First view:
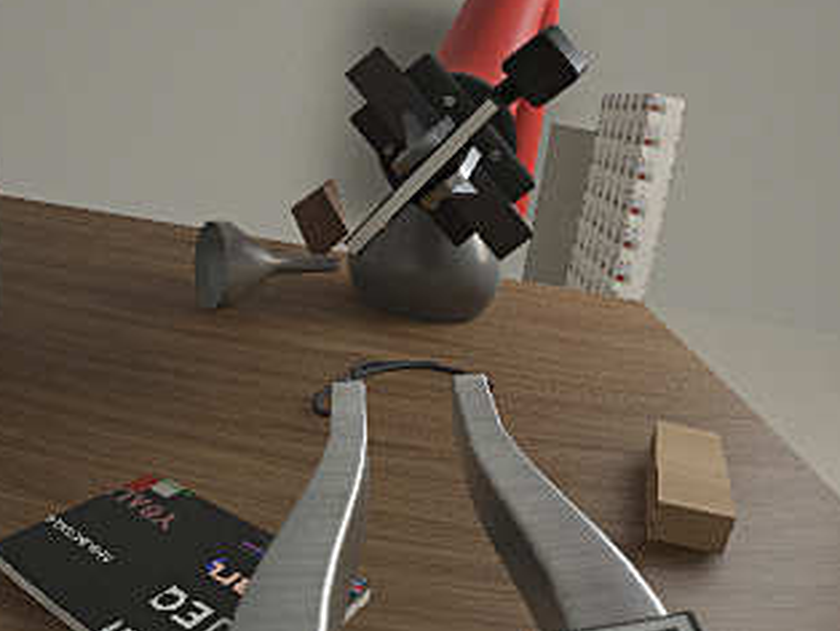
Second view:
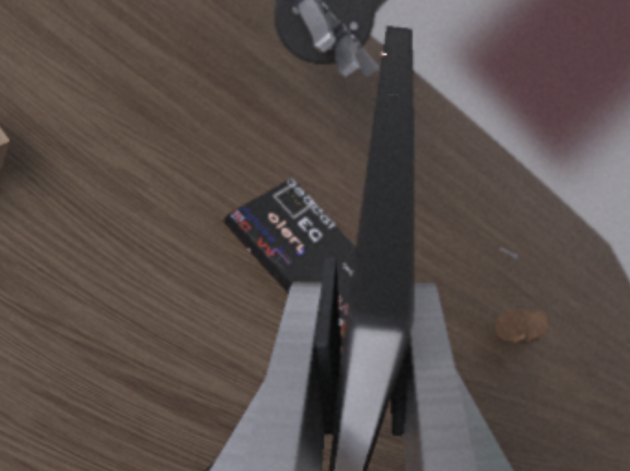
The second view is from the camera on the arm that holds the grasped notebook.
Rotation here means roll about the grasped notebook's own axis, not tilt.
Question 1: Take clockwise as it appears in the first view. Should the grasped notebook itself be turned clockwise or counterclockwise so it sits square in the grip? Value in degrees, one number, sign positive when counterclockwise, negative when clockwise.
-6
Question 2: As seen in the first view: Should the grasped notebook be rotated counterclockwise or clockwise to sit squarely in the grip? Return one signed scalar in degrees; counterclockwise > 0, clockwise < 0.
-6
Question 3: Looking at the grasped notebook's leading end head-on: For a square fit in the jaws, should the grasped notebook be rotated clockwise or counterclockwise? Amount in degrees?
clockwise, 6 deg
